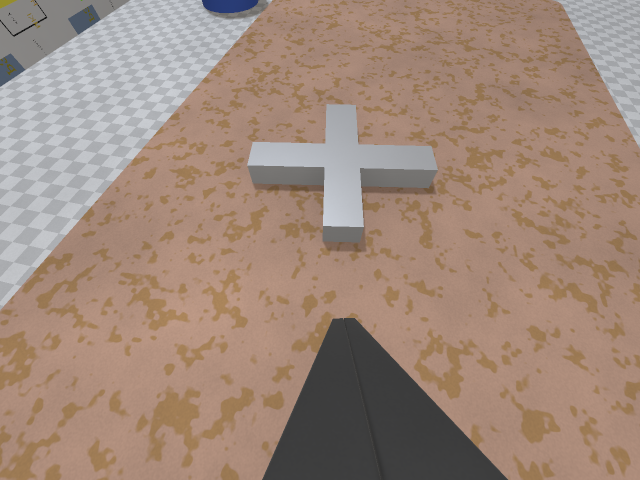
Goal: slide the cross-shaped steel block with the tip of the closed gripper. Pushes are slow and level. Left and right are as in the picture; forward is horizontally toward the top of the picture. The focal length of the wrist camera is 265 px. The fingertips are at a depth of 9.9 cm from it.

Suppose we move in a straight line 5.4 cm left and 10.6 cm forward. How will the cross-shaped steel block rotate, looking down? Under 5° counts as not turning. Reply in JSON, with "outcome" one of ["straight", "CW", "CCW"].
{"outcome": "CW"}
